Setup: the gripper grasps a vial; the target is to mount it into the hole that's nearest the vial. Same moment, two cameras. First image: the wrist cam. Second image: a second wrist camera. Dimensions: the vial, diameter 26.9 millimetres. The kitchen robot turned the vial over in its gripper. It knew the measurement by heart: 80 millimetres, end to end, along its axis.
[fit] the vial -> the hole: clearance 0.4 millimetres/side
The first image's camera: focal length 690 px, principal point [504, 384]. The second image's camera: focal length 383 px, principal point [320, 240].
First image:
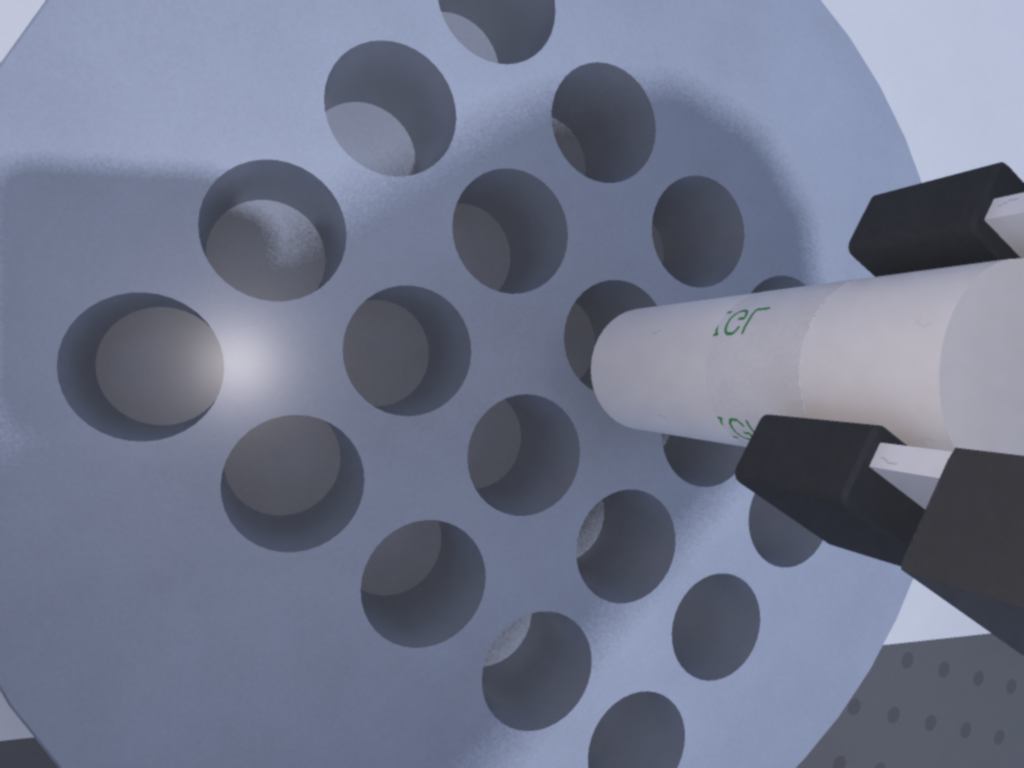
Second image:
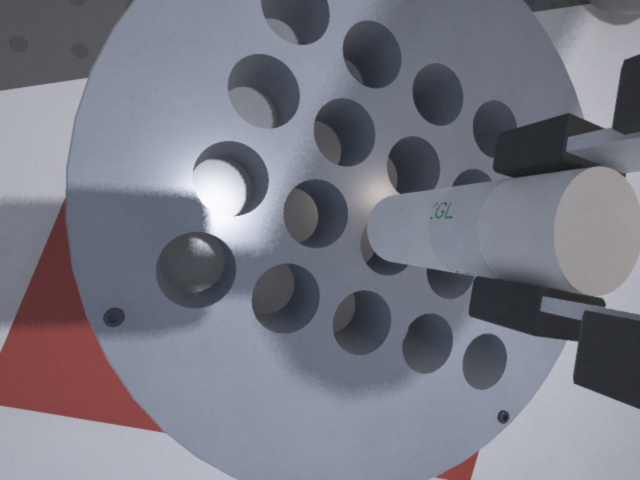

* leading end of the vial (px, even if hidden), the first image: [641, 369]
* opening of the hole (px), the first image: [616, 338]
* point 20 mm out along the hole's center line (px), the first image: [665, 335]
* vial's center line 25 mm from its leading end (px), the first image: [714, 370]
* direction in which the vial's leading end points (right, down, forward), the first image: [-0.36, -0.03, 0.93]
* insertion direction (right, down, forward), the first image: [-0.36, -0.03, 0.93]
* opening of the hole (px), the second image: [389, 243]
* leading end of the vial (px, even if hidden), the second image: [395, 228]
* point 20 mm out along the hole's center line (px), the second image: [416, 245]
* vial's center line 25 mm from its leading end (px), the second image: [434, 229]
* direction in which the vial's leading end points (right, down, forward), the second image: [-0.35, -0.04, 0.94]
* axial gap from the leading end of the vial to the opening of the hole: 10 mm
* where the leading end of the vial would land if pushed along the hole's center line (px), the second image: [382, 228]
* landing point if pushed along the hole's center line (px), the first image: [618, 368]
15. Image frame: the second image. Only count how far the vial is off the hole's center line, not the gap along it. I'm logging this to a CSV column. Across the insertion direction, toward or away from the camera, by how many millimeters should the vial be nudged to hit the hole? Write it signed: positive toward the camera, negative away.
-3
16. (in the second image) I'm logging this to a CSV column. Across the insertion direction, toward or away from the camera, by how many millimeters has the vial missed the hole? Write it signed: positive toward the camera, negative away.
3
